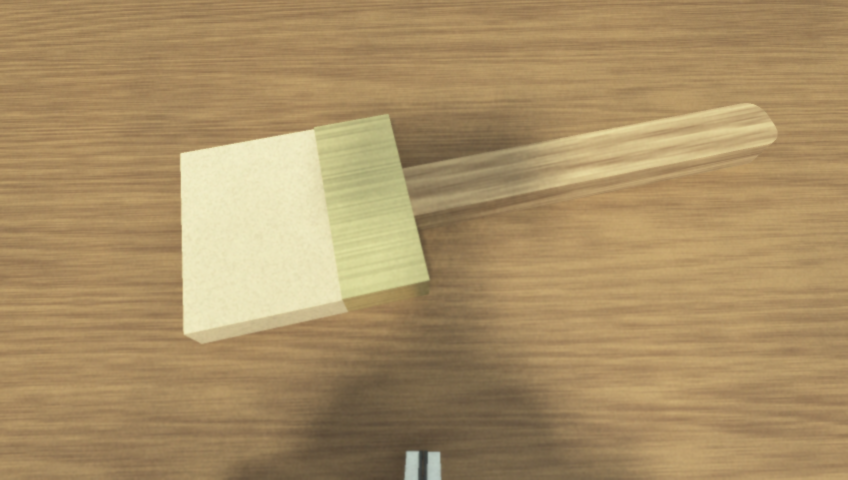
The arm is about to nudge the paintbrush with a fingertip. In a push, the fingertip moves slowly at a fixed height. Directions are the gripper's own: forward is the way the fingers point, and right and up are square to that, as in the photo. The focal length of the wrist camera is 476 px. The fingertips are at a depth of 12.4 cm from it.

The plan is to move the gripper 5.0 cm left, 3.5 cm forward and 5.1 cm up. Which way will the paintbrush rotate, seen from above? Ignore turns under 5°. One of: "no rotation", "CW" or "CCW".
CW
